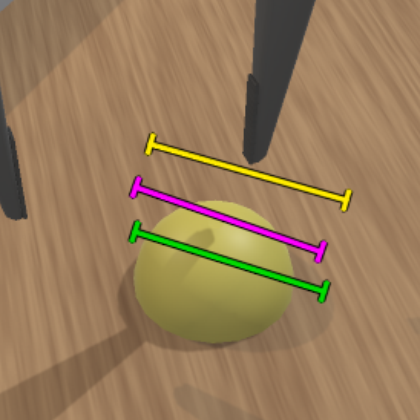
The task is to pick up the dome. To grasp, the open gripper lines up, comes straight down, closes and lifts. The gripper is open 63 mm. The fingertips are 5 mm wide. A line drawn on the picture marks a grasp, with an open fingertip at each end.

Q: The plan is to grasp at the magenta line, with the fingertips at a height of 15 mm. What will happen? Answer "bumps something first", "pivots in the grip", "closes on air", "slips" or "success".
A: slips
